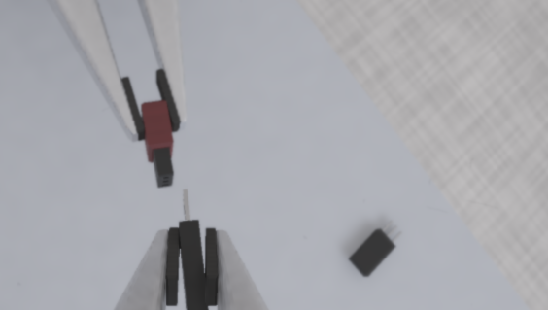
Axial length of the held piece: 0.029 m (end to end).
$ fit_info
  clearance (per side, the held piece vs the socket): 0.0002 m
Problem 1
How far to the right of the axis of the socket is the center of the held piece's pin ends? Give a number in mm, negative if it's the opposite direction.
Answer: +4.3

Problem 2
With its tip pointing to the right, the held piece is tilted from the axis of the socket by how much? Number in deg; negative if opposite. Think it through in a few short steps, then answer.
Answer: Tip at [185, 195]
20 mm back along its center line: [193, 280]
If it were straight, that would be at [200, 279]
The difference has a component of 7.0 px to the left
At about 4.51 px/mm, that's 7.0 / 4.51 = 1.6 mm
Its tail end leans asin(1.6 / 20) = 5° that way, so its tip points to the right
=> +5

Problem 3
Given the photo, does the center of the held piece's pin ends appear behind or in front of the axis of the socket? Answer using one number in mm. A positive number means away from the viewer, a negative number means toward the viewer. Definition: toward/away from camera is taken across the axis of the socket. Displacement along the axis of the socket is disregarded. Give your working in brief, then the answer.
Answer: Tip at [185, 195], socket at [165, 181]
Gap along the axis ≈ 17.6 mm
Pushed straight in, it lands at [172, 125]
Its miss has a component of 53.4 px toward the viewer
Scale that way ≈ 1.24 px/mm
Offset = 53.4 / 1.24 = 43.1 mm
=> -43.1

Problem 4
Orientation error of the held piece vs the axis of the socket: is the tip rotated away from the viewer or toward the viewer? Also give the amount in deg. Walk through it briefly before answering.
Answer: Tip at [185, 195]
20 mm back along its center line: [193, 280]
If it were straight, that would be at [200, 279]
The difference has a component of 0.6 px toward the viewer
At about 0.67 px/mm, that's 0.6 / 0.67 = 0.9 mm
Its tail end leans asin(0.9 / 20) = 3° that way, so its tip points away from the viewer
=> Away, 3 degrees

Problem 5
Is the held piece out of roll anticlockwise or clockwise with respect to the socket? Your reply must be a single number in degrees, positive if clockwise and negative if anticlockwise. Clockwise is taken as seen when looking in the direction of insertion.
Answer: -3
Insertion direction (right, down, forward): [-0.20, -0.94, 0.29]
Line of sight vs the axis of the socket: 72 degrees
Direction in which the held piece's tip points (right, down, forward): [-0.12, -0.93, 0.33]
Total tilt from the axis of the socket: 5 degrees
